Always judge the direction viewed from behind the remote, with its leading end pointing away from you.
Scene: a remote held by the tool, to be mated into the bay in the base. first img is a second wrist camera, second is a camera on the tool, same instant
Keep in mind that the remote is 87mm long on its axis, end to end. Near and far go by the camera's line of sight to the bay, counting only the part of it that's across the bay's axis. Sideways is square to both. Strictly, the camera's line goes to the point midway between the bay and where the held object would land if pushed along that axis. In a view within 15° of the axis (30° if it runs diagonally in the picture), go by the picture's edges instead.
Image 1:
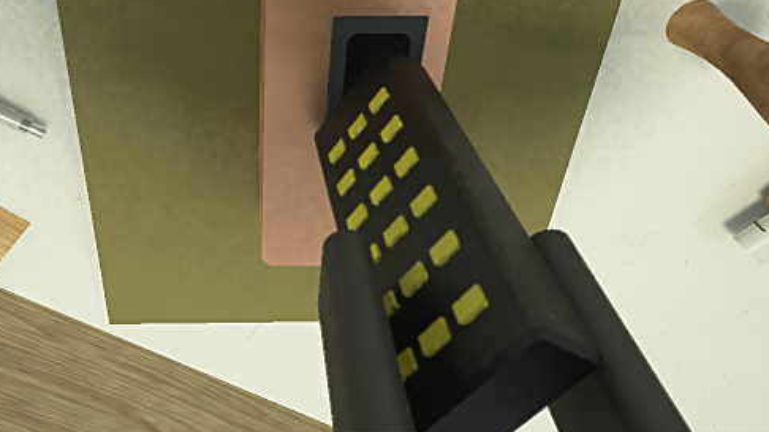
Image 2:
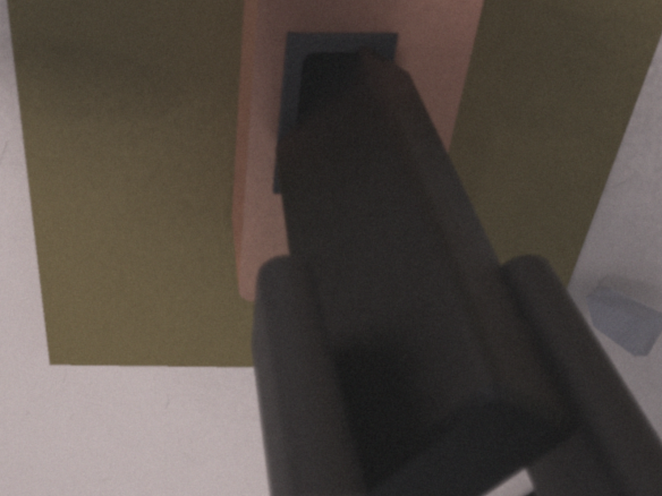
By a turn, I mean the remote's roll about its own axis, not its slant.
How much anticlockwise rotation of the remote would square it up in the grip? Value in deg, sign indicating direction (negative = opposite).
32.0

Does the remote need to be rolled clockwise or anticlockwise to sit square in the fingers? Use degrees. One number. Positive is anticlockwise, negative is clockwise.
32.0
